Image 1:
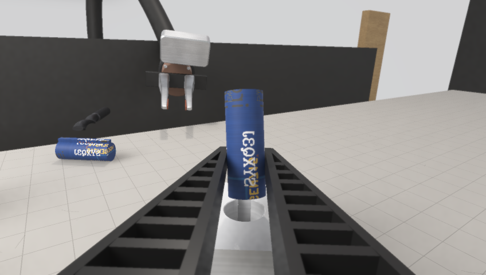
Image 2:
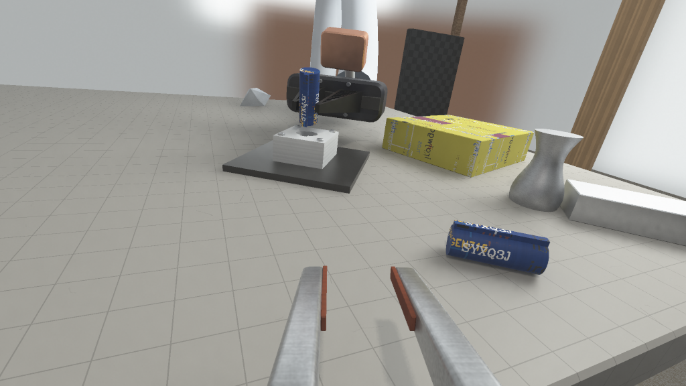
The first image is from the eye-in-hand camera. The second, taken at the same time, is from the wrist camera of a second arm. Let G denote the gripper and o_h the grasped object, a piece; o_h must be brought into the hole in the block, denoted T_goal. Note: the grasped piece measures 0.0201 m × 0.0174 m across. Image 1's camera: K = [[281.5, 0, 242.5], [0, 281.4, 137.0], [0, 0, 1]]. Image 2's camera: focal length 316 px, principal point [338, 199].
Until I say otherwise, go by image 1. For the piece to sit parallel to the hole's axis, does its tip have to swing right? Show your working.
Tip at [247, 195]
30 mm back along its center line: [244, 129]
If it were straight, that would be at [249, 132]
The difference has a component of 4.3 px left
At about 2.28 px/mm, that's 4.3 / 2.28 = 1.9 mm
Its tail end leans asin(1.9 / 30) = 4° that way, so its tip points right
Answer: No
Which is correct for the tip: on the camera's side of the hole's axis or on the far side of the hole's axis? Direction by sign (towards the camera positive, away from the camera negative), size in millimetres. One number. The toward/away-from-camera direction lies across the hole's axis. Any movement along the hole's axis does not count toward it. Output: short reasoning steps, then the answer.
Image 1: tip at [247, 195], hole at [244, 209]
Image 2: tip at [308, 121], hole at [307, 133]
Let g be the gap along the axis, d the offset away from image 1's camera, and s the offset to the right in image 1
s ≈ 1.0 mm
In image 1 it looks 6.3 mm out along the axis: 0.85 g + 0.53 d = 6.3
In image 2 it looks 11.0 mm out along the axis: 0.98 g - 0.2 d + 0.06 s = 11.0
Solving: g = 10.2 mm, d = -4.5 mm
Answer: 4.5
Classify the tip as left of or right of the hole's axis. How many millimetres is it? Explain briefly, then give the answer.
Tip at [247, 195], hole at [244, 209]
Gap along the axis ≈ 10.3 mm
Pushed straight in, it lands at [246, 214]
Its miss has a component of 2.2 px right
Scale that way ≈ 2.1 px/mm
Offset = 2.2 / 2.1 = 1.0 mm
Answer: Right, 1.0 mm
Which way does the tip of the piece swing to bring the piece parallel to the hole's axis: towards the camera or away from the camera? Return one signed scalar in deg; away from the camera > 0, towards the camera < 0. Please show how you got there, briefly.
If it were straight, the piece would be seen about 61° from end-on
It's seen about 77° from end-on
Its tail end leans 77 - 61 = 16° away from the camera, so its tip points towards the camera
Answer: 16
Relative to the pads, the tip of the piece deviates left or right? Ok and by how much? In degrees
Right, 4°
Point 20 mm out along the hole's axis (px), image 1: [245, 171]
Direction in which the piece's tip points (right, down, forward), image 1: [0.03, 1.00, 0.02]
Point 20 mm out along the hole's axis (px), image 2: [308, 111]
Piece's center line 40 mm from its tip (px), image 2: [309, 79]
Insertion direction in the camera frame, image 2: [-0.10, 0.91, 0.39]
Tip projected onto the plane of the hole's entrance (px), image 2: [307, 132]
